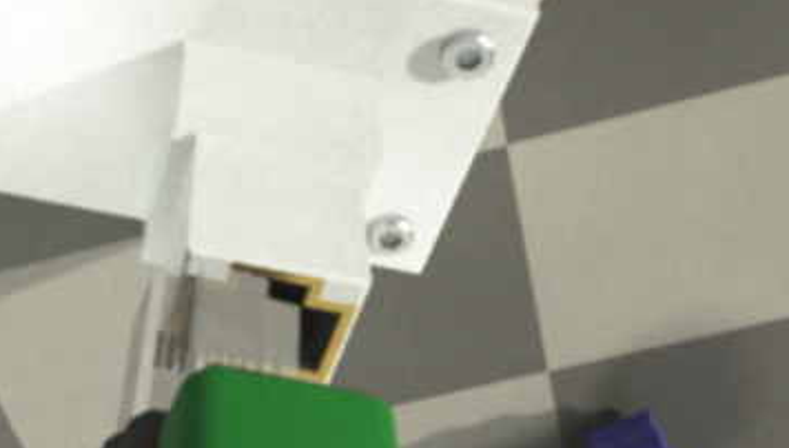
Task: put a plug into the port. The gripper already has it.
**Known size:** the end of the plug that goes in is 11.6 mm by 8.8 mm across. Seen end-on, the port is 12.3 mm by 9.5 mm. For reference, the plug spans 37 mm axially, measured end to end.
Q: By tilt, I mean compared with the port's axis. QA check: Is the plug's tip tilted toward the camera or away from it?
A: The tip is tilted 8° toward the camera.
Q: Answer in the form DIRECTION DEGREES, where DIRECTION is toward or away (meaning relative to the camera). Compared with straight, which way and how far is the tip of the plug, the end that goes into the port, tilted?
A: toward 8
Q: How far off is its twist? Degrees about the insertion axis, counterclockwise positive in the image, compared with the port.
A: -4
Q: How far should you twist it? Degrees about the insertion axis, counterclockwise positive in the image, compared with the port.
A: +4
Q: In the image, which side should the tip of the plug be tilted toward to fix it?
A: Left
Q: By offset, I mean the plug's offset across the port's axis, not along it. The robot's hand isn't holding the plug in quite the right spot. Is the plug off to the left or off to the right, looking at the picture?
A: It's off to the left.
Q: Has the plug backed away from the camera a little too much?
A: No
